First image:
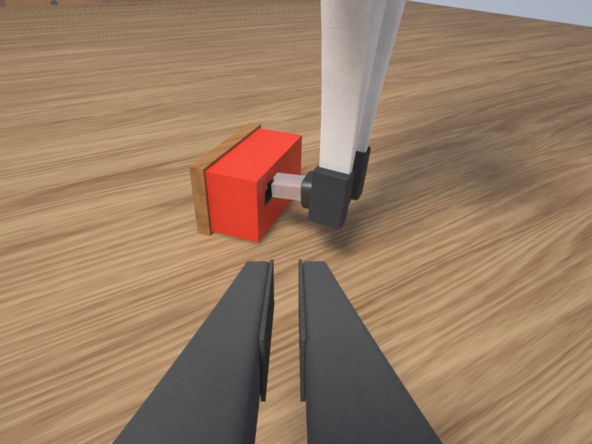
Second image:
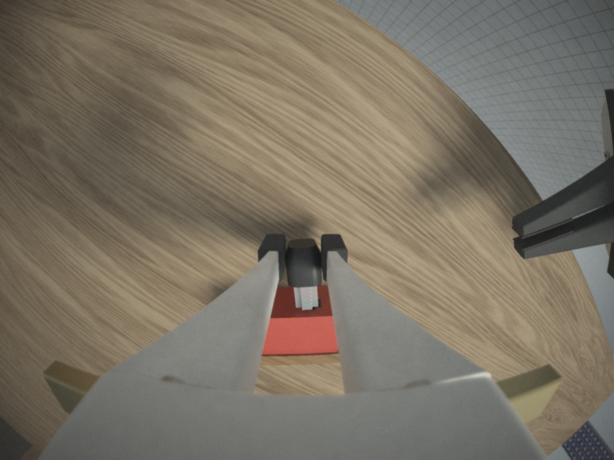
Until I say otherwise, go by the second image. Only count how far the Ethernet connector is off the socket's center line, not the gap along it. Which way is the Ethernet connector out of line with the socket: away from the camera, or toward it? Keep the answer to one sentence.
It is out of line toward the camera.

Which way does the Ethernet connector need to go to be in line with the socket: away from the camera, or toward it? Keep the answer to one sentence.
It needs to go away from the camera.

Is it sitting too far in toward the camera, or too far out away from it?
Too far in toward the camera

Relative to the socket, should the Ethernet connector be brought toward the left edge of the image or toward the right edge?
It should be brought toward the right edge.

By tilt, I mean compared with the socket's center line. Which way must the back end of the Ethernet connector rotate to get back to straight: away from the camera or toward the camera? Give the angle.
Away from the camera, 4°

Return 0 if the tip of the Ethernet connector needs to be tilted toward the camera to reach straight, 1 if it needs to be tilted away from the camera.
0

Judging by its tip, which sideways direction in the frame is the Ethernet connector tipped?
Right

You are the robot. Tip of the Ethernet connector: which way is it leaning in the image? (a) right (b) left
a
